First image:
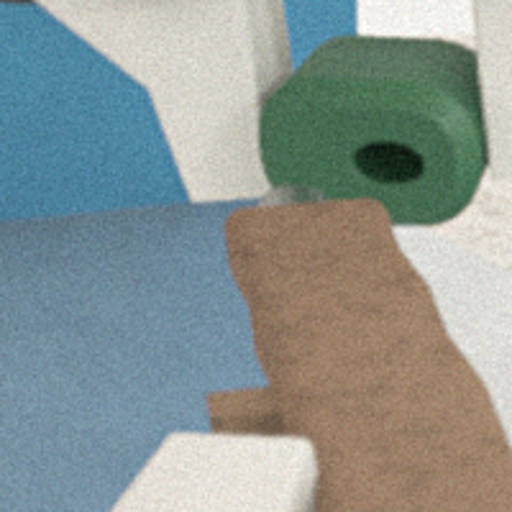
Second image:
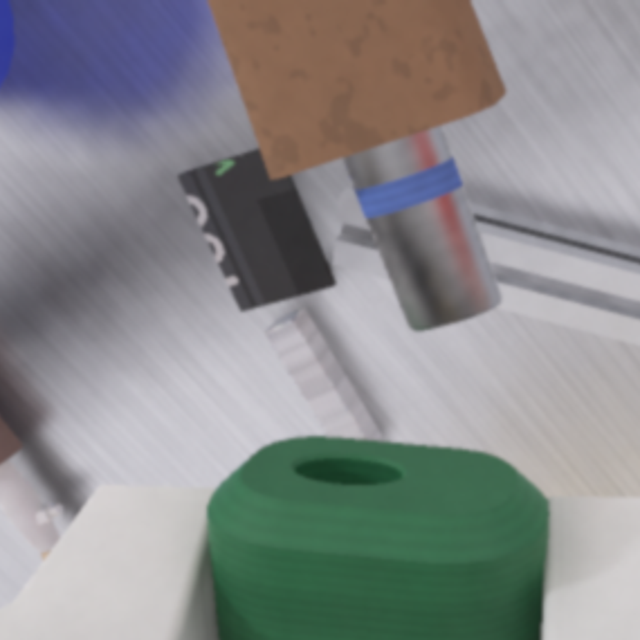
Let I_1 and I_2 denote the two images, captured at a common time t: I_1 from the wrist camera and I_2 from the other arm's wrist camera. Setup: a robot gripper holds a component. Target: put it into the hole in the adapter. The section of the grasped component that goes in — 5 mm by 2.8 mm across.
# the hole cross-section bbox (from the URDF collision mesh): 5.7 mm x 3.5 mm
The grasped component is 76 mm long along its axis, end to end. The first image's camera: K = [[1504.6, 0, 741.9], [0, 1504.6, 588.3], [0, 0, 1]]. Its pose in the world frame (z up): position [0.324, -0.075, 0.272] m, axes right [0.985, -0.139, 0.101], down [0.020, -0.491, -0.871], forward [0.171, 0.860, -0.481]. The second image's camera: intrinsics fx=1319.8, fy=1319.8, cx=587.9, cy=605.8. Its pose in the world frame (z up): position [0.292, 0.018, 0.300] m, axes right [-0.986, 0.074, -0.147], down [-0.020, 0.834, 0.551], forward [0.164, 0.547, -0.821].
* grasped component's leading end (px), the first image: (292,201)
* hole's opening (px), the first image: (387,164)
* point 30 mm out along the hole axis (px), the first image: (298,310)
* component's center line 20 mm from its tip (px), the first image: (334,299)
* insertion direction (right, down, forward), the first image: [-0.01, -0.55, 0.84]
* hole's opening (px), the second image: (348,468)
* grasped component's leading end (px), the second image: (456,315)
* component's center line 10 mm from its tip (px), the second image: (380,111)
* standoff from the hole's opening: 8.6 mm
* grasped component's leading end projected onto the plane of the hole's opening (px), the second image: (454,475)
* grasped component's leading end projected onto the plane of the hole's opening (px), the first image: (318,166)
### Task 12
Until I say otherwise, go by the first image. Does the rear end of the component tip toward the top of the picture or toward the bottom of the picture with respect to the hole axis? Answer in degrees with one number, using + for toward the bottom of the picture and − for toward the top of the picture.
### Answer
0.7
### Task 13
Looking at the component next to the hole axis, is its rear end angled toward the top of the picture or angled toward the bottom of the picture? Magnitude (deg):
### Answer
0.7 deg down
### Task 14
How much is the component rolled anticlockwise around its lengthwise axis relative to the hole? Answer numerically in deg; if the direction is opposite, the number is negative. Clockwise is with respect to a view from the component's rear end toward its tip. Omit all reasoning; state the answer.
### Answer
0.0
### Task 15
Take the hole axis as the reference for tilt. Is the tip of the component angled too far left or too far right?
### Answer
Too far left
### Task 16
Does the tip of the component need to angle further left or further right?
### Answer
Further right
